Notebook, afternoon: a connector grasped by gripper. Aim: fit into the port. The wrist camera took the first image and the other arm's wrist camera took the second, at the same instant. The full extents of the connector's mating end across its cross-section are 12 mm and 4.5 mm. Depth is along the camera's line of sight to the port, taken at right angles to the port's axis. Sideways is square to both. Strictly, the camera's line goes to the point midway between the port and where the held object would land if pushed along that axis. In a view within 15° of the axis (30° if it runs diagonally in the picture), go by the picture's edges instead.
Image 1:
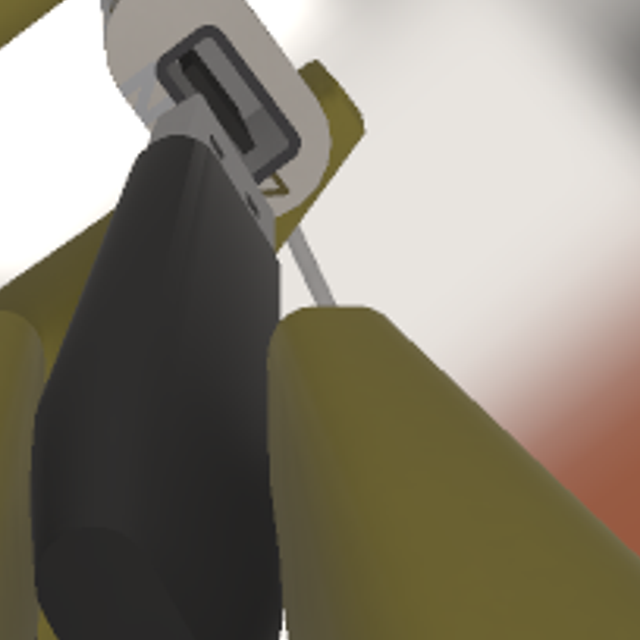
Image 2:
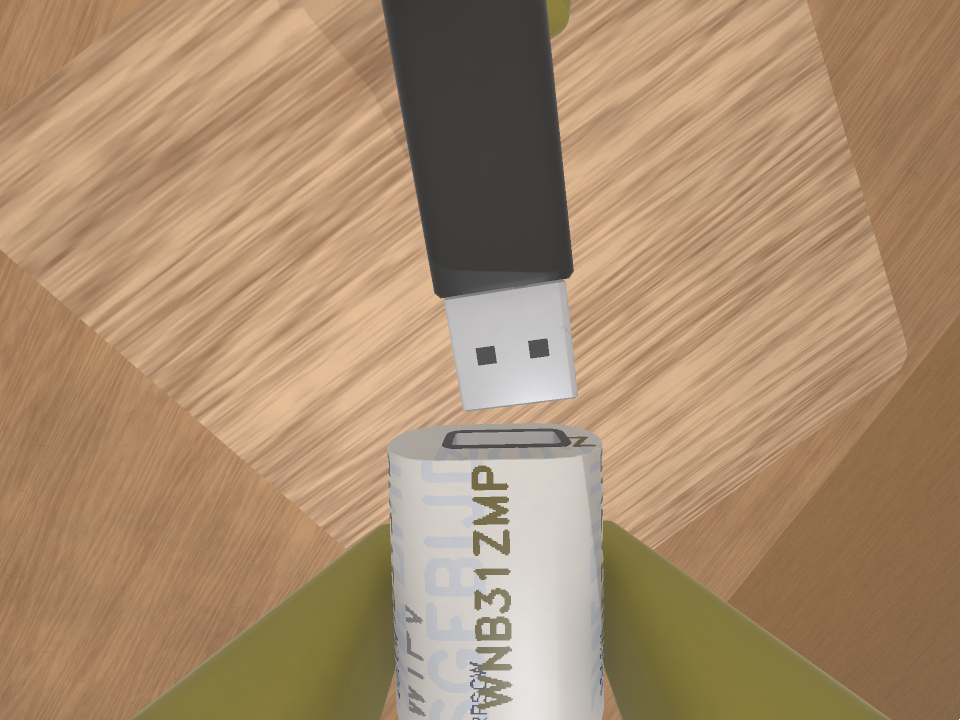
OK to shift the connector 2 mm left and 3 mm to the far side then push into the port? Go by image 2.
No. Tilt the connector's rear end 7 deg right and 9 deg to the far side, pivoting on its tip. Roll it 4 deg counterclockwise, as seen from its rear end. Then make that move, and push it straight in.
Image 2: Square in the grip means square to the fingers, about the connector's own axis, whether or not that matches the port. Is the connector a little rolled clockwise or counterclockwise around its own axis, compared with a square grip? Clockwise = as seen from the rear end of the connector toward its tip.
counterclockwise
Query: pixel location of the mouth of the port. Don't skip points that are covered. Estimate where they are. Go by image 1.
(228, 106)
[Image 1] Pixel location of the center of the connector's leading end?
(215, 165)
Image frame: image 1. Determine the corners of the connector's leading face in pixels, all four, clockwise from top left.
(156, 116), (200, 90), (275, 214), (230, 239)
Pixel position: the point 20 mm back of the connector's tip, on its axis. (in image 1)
(196, 274)
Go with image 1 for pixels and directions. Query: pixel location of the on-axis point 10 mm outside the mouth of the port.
(245, 147)
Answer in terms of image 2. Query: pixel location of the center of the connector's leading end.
(519, 398)
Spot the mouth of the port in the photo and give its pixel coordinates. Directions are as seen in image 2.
(505, 437)
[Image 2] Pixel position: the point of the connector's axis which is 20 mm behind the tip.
(492, 206)
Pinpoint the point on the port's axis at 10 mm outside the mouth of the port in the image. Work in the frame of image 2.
(504, 355)
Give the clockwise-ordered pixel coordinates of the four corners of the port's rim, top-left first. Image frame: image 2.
(456, 433), (553, 431), (562, 443), (451, 445)
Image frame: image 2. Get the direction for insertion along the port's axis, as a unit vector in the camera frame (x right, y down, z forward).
[0.02, 1.00, 0.04]
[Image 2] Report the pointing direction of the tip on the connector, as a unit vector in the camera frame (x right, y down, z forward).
[0.15, 0.97, 0.18]
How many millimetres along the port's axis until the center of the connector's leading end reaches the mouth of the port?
5 mm
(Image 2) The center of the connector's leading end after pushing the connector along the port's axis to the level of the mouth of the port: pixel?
(520, 446)
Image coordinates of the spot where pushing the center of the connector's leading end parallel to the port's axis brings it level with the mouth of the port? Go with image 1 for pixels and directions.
(207, 142)
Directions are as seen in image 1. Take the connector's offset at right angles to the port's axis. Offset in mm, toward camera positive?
-2 mm
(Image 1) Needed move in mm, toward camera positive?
2 mm
